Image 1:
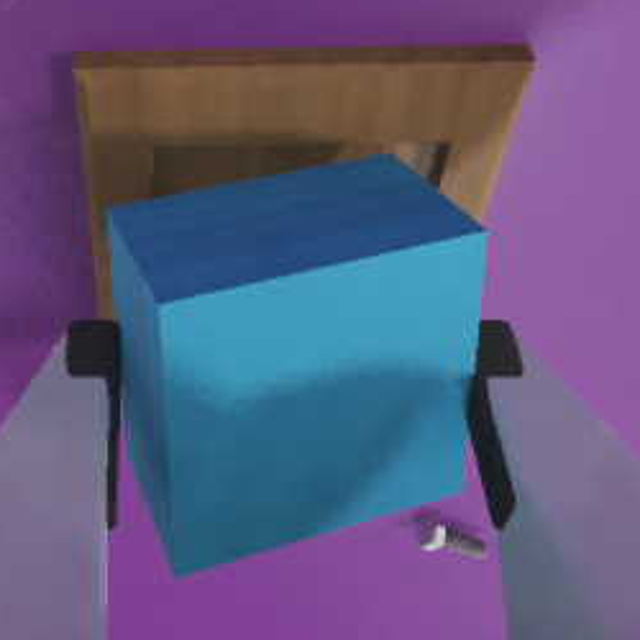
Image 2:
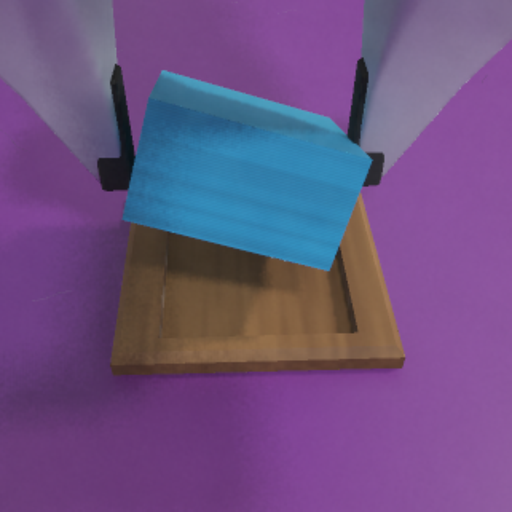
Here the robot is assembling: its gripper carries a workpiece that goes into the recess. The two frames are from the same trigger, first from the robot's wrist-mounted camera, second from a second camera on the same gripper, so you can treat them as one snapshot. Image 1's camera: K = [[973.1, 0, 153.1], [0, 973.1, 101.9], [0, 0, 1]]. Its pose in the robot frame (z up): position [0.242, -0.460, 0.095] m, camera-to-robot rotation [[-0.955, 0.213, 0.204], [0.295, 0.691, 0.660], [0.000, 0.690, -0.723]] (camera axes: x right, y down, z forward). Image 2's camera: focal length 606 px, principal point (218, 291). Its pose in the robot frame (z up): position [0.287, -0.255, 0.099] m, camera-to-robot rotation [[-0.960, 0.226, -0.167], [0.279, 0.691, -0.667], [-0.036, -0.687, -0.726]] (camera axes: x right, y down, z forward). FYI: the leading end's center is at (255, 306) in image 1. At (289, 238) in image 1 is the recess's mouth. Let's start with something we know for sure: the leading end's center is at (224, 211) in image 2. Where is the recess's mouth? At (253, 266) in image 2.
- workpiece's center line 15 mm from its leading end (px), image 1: (303, 374)
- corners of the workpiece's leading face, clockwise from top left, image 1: (106, 208), (391, 152), (379, 387), (126, 454)
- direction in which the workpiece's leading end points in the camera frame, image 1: [-0.29, -0.37, 0.88]
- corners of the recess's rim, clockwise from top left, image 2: (168, 211), (331, 206), (358, 332), (158, 338)
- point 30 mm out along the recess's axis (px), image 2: (254, 150)
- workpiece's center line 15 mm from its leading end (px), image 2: (244, 141)
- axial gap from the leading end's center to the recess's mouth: 13.6 mm
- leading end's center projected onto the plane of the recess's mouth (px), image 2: (226, 258)
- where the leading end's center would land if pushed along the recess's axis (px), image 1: (248, 227)

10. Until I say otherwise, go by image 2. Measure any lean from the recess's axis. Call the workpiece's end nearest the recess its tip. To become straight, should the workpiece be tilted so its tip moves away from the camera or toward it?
It should be tilted so its tip moves away from the camera.

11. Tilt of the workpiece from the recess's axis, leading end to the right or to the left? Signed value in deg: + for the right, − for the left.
-17

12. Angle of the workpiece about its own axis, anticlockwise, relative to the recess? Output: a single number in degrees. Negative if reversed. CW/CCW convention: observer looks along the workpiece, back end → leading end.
-1

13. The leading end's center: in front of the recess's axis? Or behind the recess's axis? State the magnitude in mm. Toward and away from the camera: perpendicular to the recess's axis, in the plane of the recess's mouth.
behind, 2.5 mm
